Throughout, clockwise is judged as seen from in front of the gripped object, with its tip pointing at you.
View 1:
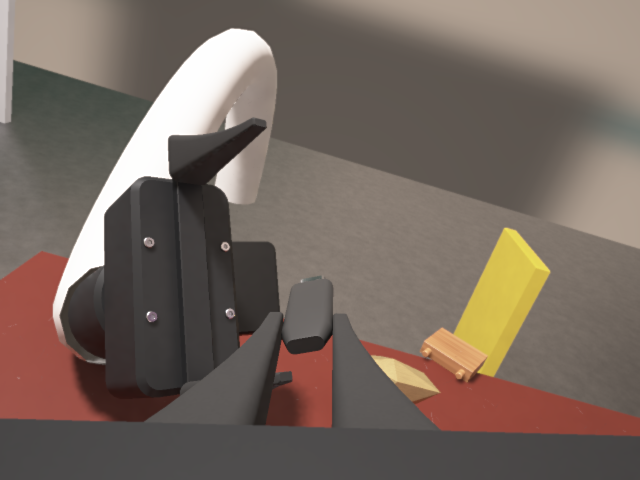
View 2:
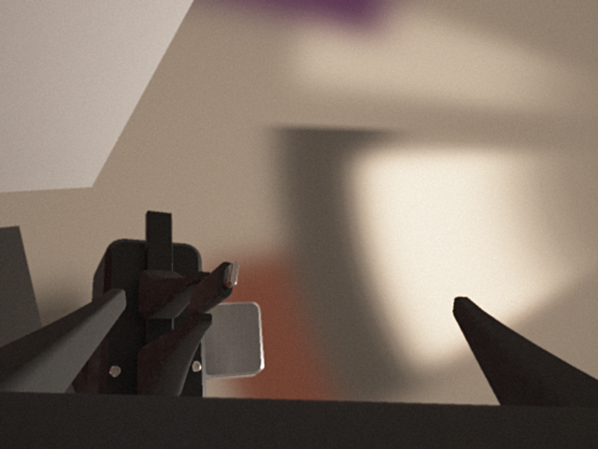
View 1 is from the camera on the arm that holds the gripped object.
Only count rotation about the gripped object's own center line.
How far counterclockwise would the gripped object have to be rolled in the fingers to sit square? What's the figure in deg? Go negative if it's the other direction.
12
